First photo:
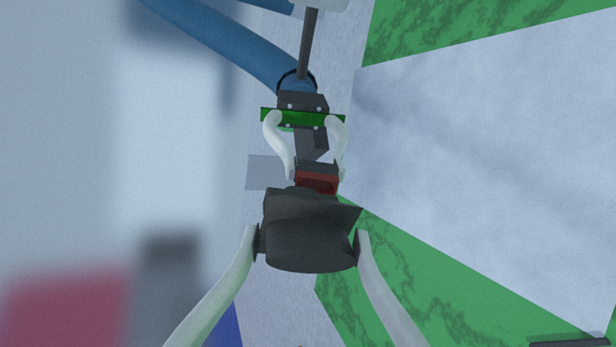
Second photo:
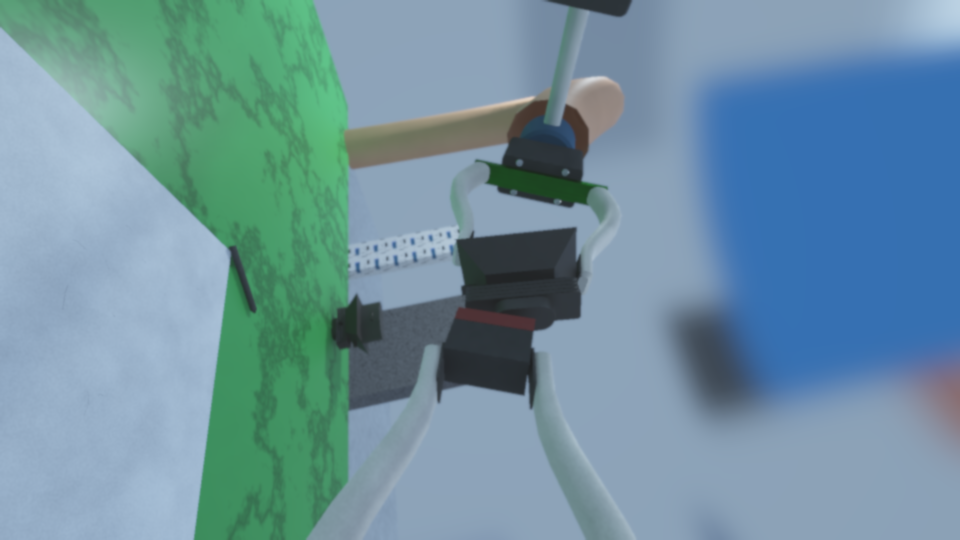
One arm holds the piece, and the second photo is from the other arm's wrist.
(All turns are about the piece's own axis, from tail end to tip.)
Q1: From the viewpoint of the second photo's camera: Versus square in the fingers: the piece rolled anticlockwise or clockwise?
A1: Anticlockwise

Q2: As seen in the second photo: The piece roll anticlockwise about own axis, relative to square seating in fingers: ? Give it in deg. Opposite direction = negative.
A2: 15.0

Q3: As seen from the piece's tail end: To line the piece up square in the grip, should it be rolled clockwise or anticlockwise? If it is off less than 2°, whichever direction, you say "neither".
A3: Anticlockwise
